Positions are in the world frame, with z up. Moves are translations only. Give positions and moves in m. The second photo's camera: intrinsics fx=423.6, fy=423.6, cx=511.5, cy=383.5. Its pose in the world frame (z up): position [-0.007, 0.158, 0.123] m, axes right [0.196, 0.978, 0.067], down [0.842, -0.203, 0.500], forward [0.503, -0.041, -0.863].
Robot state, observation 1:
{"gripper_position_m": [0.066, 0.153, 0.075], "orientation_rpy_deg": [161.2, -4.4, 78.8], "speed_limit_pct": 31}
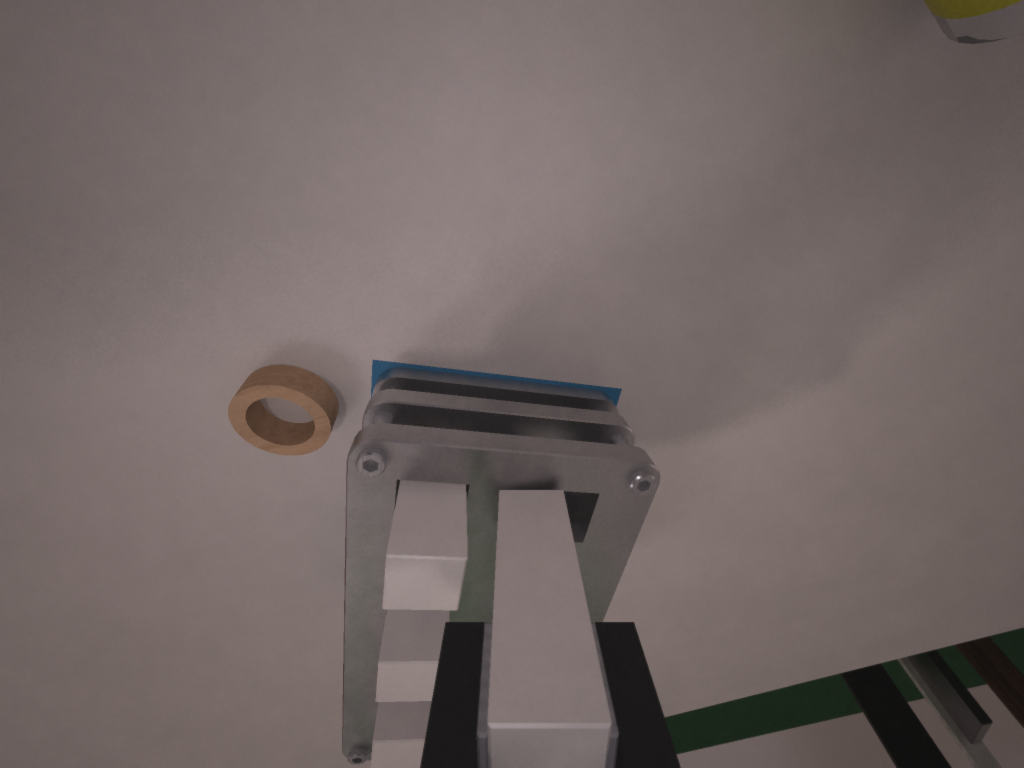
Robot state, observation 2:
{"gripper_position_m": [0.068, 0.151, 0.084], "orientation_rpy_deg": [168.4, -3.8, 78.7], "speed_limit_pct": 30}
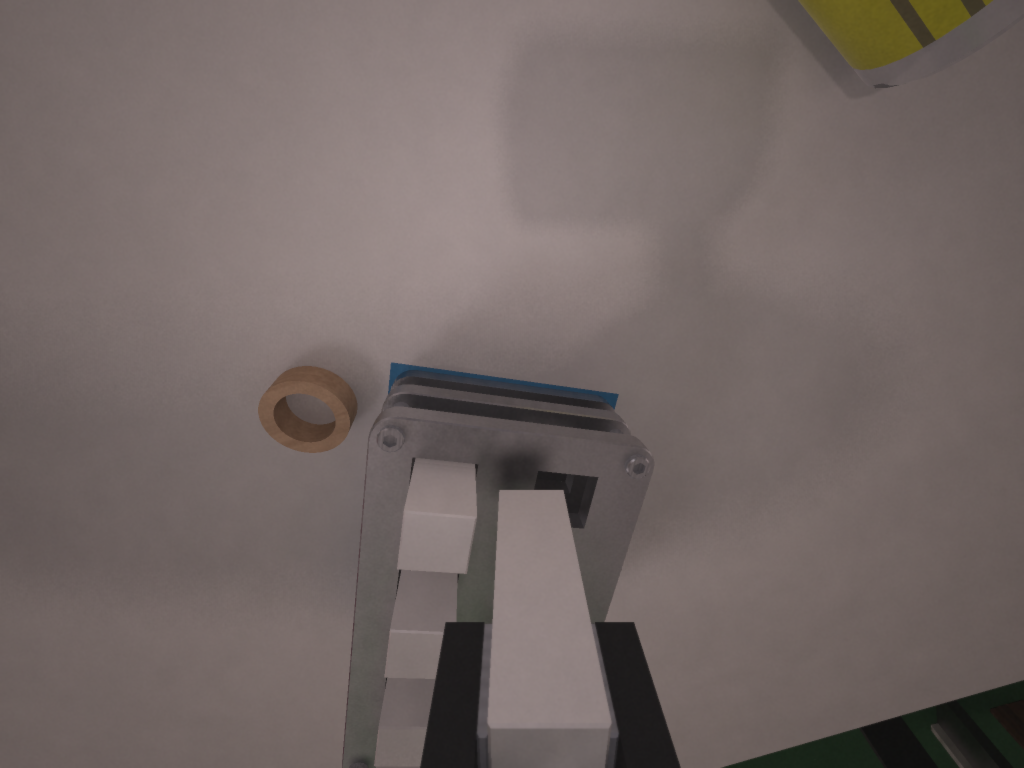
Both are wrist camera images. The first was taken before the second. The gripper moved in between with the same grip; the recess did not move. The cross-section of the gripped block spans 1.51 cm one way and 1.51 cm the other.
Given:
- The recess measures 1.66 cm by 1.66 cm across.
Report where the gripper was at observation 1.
[0.066, 0.153, 0.075]

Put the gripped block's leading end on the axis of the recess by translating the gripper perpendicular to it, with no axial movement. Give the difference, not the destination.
[0.005, 0.009, 0.000]
